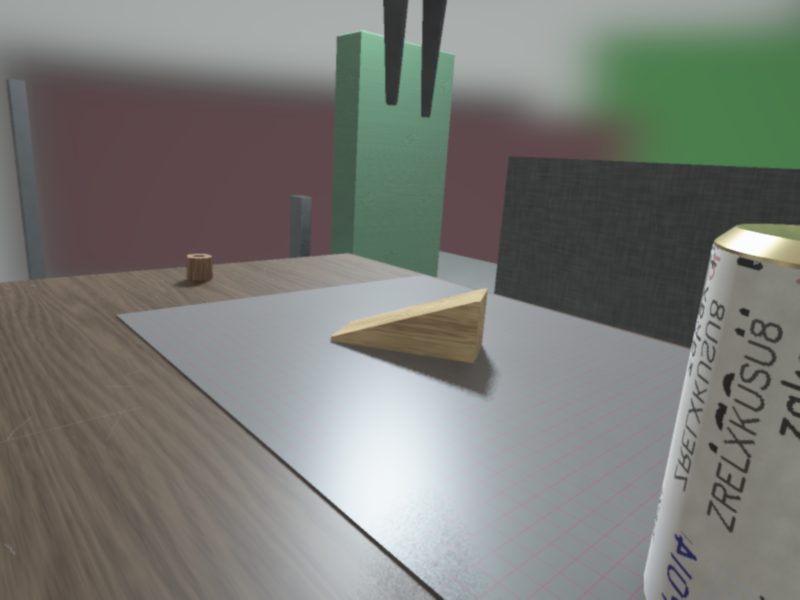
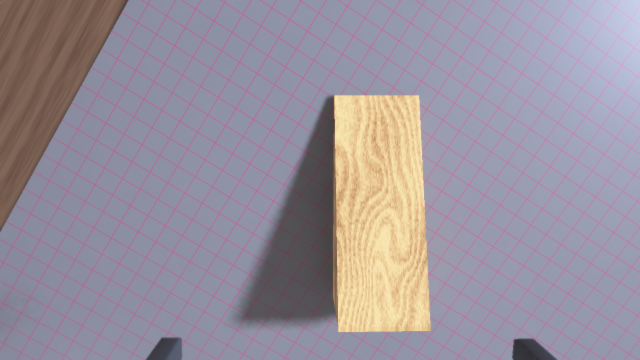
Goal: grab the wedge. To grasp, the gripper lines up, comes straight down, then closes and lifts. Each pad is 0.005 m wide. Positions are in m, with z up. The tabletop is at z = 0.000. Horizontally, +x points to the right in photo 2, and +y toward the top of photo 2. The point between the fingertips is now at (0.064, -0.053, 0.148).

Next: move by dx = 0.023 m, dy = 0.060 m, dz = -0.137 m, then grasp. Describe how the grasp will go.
The fingers miss it, and close on air.

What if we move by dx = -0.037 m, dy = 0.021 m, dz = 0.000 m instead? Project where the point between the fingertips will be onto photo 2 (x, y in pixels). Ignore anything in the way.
(153, 250)

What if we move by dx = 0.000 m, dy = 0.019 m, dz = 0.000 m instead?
(350, 257)

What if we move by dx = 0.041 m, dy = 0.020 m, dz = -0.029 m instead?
(504, 216)

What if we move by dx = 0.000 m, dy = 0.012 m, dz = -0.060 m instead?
(332, 216)

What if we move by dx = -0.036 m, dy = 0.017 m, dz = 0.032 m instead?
(94, 352)

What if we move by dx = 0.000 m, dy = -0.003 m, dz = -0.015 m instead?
(343, 327)
